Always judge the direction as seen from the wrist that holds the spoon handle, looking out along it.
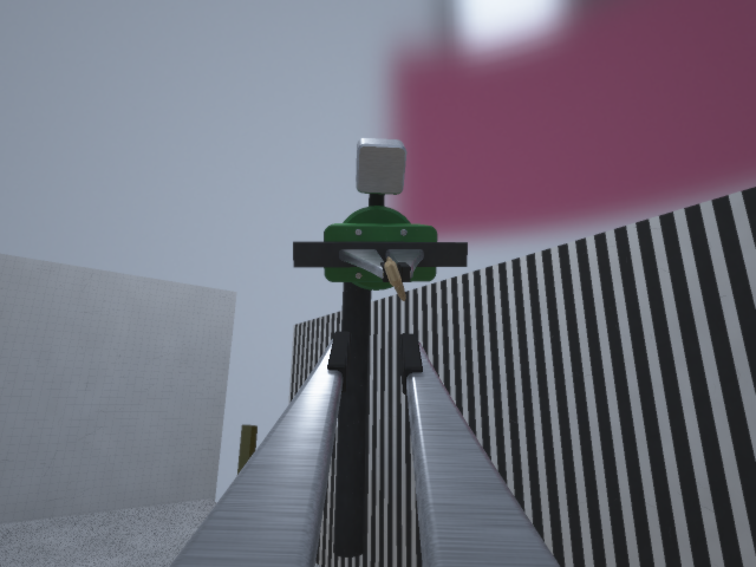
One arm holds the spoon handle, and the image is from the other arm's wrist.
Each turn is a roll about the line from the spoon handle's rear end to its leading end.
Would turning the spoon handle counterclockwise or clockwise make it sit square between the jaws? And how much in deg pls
20° counterclockwise
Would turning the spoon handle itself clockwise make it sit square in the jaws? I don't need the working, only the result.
No
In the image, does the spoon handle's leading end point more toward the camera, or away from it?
Toward
